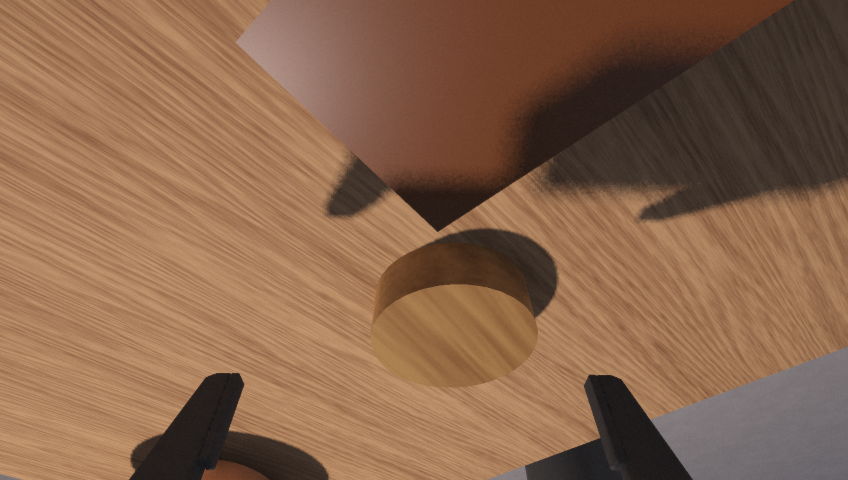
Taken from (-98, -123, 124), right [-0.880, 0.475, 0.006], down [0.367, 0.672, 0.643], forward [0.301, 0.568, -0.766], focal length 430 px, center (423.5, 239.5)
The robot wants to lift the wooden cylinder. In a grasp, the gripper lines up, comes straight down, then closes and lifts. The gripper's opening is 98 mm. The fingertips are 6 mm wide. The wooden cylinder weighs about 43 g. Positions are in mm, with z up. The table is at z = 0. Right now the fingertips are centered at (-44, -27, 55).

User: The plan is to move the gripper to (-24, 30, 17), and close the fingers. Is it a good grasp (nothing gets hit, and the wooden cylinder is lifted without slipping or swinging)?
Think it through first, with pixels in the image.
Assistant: Open fingertips: (328, 376) and (549, 377)
Their height above the table: 17 mm
Way in: clear.
The fingers overlap it by 5 mm from their tips.
They meet a corner or a slope.
That's too steep for friction to hold.
Answer: No.

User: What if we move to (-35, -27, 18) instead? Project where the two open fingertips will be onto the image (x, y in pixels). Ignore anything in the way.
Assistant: (257, 291) and (530, 293)
